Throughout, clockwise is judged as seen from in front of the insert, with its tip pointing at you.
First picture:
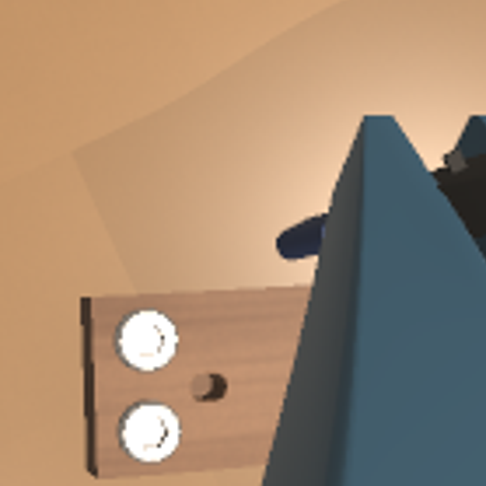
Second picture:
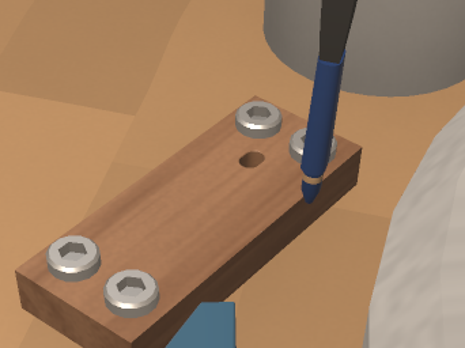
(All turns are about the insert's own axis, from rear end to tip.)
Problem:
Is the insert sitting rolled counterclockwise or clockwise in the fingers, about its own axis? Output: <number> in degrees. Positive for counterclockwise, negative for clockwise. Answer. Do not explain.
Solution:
-25

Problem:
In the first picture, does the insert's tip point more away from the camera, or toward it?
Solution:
Away

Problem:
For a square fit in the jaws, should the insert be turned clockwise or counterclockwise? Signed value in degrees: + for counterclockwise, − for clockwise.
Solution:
25

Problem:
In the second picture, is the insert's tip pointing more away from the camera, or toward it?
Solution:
Away
